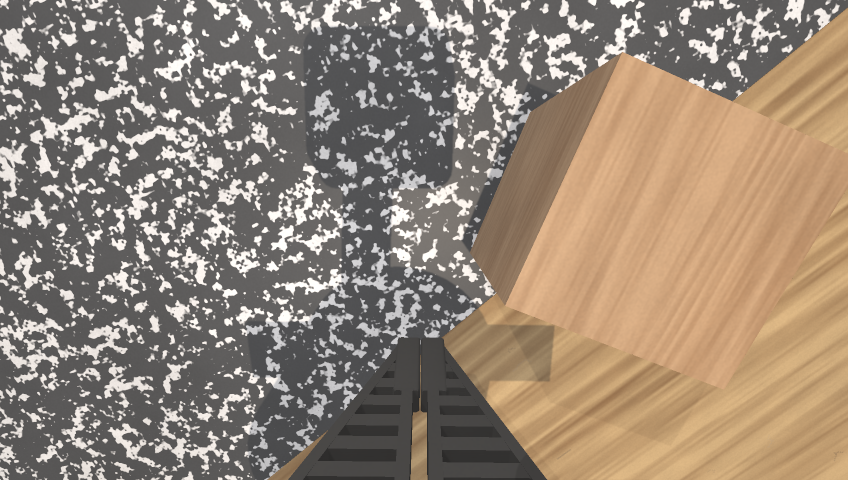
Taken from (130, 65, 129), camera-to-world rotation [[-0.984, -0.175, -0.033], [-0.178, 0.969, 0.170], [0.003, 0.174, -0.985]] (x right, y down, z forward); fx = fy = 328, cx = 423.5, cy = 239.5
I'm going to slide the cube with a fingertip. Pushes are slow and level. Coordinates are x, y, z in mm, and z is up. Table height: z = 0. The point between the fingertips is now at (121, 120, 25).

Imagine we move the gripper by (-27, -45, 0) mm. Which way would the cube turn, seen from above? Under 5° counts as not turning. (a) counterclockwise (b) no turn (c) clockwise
c

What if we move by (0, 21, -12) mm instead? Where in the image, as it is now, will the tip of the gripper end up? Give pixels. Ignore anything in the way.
(411, 381)

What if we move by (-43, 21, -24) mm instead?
(510, 380)
